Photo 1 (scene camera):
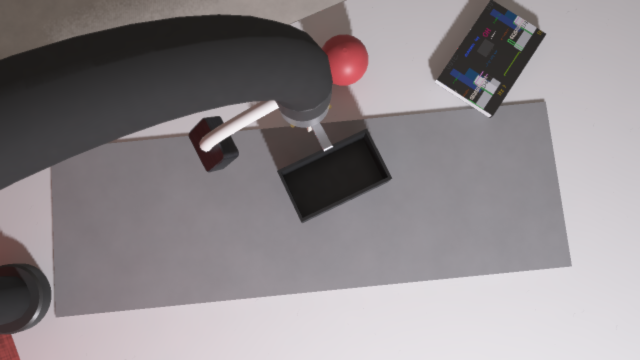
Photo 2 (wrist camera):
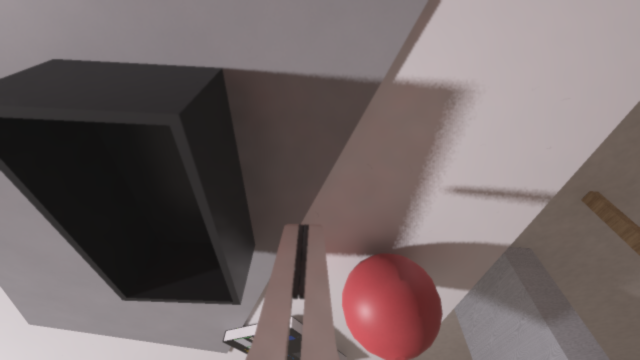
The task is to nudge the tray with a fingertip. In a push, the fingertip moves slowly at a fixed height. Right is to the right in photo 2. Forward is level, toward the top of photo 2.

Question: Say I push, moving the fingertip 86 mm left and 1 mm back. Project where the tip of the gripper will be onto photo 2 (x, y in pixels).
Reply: (128, 225)

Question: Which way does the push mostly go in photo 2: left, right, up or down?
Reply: left

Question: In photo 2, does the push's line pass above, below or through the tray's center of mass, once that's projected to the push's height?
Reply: Through it

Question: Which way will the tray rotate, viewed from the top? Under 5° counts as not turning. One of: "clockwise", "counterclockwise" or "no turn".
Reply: no turn

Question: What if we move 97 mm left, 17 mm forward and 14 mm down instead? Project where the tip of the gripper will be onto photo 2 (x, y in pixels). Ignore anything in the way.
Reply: (105, 179)

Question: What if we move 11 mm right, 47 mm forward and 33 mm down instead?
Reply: (328, 105)
